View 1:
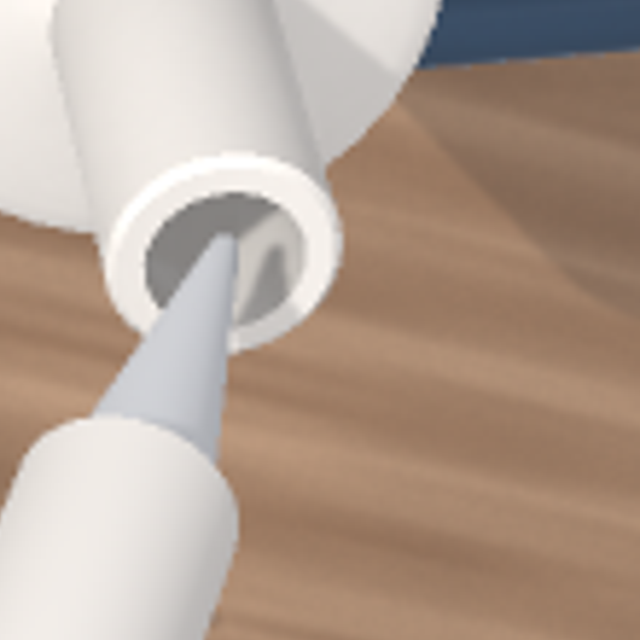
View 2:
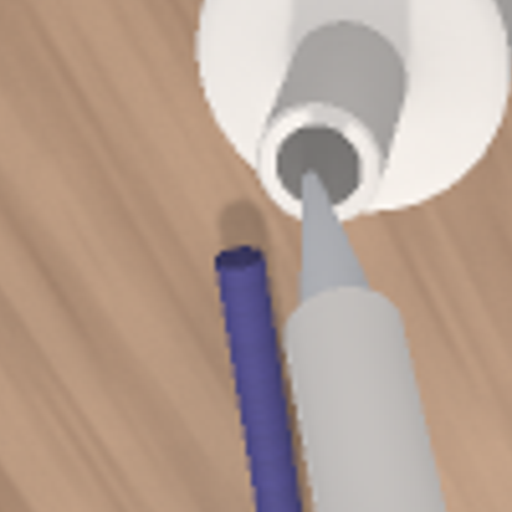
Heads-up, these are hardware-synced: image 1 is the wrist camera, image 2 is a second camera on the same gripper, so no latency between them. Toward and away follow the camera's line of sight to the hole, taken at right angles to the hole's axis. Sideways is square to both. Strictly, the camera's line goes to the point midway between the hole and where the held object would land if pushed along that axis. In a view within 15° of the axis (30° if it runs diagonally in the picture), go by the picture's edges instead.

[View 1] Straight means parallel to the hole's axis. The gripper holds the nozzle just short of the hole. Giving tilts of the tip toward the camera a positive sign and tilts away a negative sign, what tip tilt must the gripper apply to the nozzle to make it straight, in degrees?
+6°
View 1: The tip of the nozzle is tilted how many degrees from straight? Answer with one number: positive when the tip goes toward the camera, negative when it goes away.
-6°
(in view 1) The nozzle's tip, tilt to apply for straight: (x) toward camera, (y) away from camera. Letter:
x
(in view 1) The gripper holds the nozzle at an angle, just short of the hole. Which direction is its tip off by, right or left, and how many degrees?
Right, 21 degrees
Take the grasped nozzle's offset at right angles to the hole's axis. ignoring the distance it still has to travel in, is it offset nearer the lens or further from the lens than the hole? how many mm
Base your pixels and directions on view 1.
nearer the lens, 1.1 mm
